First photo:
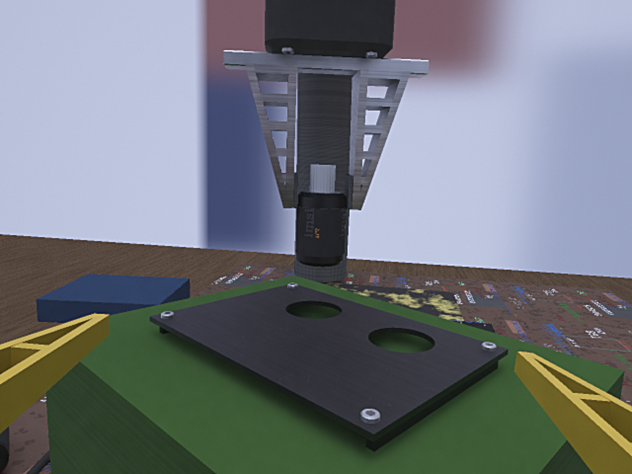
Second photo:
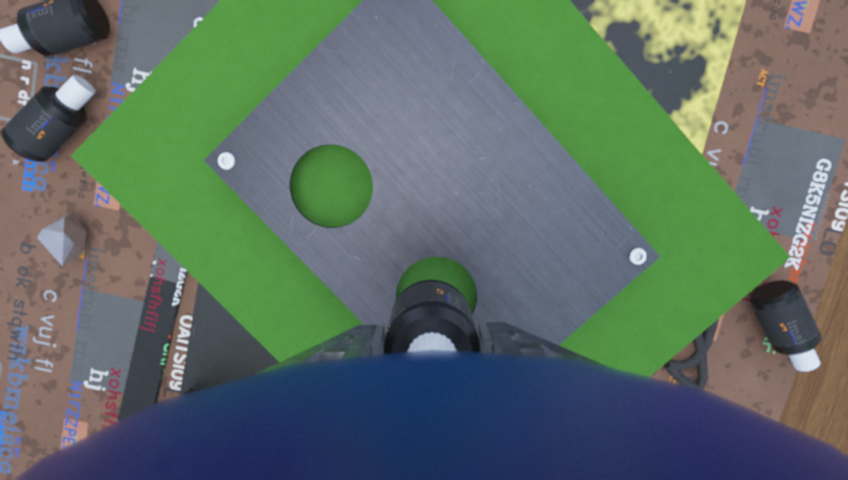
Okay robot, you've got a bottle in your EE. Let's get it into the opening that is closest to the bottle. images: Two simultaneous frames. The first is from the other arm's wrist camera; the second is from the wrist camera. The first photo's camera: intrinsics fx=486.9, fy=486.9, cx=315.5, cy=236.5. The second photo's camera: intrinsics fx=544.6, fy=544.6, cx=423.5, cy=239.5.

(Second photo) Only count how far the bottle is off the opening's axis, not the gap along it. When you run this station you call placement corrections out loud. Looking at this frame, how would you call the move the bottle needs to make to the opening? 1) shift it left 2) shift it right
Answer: 2
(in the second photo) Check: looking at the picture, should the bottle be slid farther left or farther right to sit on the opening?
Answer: Farther right
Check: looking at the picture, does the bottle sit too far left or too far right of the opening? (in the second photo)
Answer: Too far left
